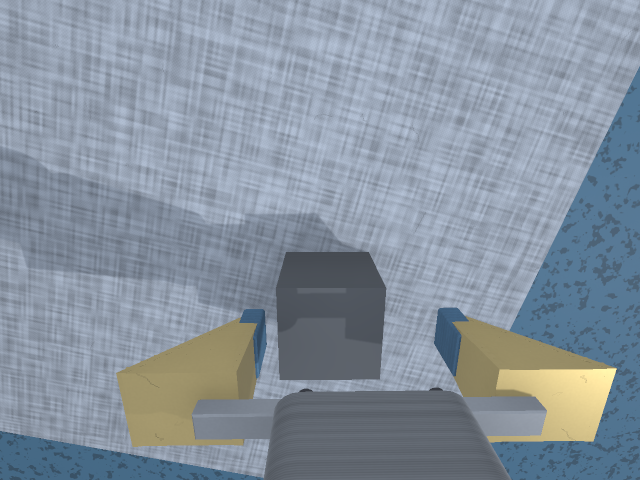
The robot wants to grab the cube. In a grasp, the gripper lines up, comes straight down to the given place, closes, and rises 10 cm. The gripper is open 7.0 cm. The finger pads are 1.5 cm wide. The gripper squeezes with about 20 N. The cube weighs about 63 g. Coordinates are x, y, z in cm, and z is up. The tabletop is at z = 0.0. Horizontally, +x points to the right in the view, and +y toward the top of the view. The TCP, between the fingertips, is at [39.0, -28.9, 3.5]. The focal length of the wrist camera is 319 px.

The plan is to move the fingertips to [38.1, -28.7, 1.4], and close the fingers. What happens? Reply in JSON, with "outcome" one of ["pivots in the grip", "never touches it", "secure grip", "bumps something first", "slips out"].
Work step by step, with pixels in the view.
Open fingertips: [254, 300] and [403, 299]
Their height above the table: 1.4 cm
Way in: clear.
The fingers overlap it by 2.7 cm from their tips.
Width at the pads: 4.0 cm
Once gripped, the pads press on it head-on.
Weight: about 63 g
Center of mass: [328, 309], 0.2 cm horizontally from the middle of where it's gripped
The pads can hold that.
Answer: {"outcome": "secure grip"}

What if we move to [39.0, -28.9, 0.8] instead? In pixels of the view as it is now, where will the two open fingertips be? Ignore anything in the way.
[274, 297] and [416, 296]

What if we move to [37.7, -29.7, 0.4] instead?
[252, 309] and [388, 308]
